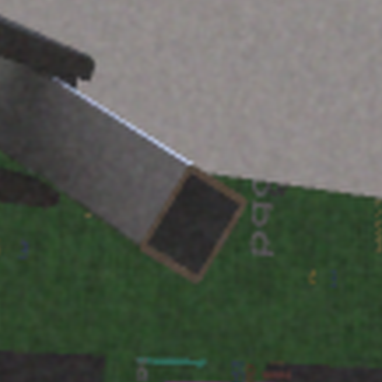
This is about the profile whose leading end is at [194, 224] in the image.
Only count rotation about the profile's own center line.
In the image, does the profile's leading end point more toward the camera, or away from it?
toward

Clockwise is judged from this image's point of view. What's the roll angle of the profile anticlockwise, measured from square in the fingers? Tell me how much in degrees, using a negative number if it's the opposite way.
-22.4

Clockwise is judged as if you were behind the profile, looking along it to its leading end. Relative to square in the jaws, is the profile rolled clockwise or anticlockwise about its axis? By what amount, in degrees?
anticlockwise, 22.4°
